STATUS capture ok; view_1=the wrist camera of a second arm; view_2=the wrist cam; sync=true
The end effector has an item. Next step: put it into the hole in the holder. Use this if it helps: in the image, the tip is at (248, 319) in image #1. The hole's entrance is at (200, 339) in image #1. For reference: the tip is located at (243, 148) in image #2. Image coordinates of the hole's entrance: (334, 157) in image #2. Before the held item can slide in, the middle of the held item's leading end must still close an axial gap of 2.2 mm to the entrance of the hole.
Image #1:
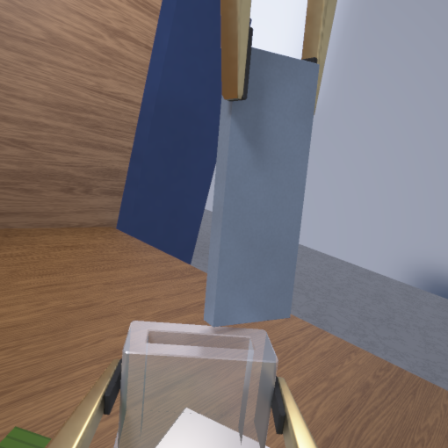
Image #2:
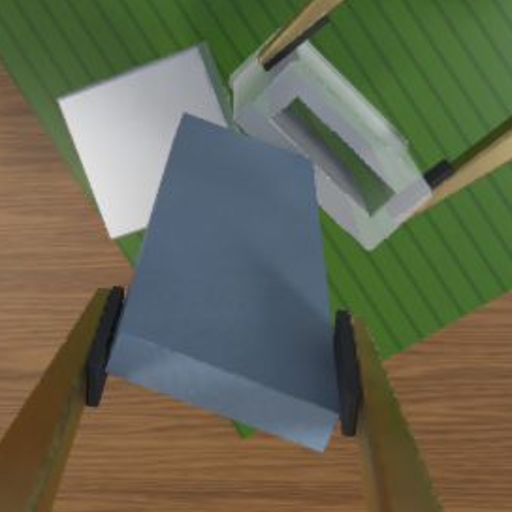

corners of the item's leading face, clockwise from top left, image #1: (203, 320), (278, 311), (290, 318), (213, 327)
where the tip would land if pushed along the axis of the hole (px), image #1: (247, 324)
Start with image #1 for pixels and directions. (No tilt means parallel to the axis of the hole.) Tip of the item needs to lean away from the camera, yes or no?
Yes
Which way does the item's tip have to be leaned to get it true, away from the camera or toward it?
Away
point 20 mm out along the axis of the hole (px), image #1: (206, 280)
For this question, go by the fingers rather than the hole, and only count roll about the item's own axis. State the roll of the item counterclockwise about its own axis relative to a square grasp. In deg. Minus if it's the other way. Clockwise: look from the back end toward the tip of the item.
-16
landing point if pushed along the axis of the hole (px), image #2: (242, 145)
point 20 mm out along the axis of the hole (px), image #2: (344, 188)
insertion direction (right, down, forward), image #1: [-0.09, 0.97, 0.23]
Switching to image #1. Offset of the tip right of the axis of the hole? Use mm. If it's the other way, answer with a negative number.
15
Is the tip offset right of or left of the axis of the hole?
right
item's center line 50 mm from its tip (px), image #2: (233, 253)
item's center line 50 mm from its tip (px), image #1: (262, 177)
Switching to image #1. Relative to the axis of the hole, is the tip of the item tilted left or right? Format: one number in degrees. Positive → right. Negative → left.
1
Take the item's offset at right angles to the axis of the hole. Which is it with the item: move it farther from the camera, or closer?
Move it closer to the camera, 16 mm.
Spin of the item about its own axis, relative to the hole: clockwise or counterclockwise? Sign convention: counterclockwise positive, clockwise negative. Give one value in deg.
24
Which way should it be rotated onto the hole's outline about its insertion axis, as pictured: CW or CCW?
CW
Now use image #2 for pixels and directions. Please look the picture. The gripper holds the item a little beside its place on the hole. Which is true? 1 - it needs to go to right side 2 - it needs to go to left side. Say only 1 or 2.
1
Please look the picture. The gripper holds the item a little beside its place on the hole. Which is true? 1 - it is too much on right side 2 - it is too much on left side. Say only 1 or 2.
2
